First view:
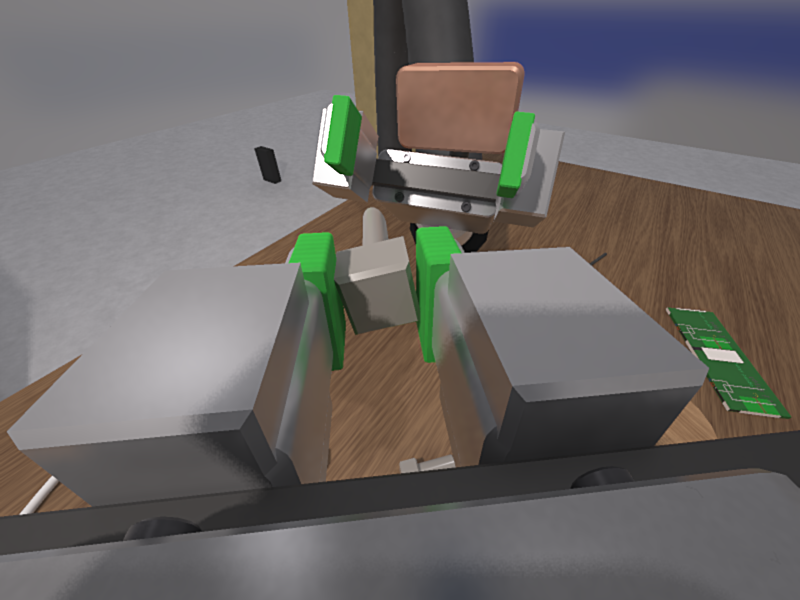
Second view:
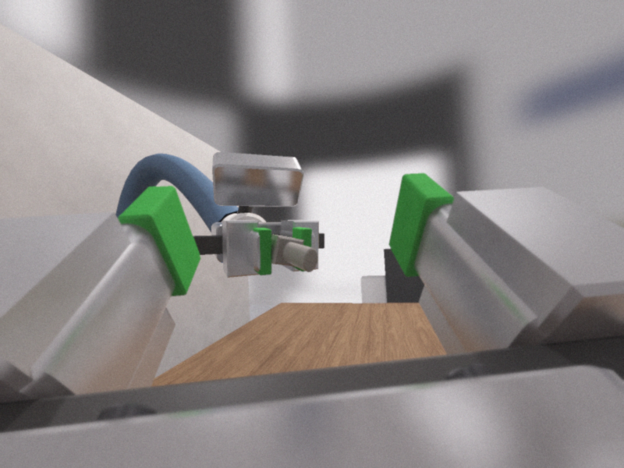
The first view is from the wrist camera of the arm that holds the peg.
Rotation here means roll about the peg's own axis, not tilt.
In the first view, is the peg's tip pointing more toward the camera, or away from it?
away

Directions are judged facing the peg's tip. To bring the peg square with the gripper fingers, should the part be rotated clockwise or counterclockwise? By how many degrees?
counterclockwise, 10.9 deg

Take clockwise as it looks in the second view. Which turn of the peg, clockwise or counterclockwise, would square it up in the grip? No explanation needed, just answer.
counterclockwise

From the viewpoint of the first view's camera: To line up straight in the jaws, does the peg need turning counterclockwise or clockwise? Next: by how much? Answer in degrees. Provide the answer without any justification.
clockwise, 10.9 deg

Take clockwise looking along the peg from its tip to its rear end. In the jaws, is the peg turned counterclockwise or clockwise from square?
clockwise
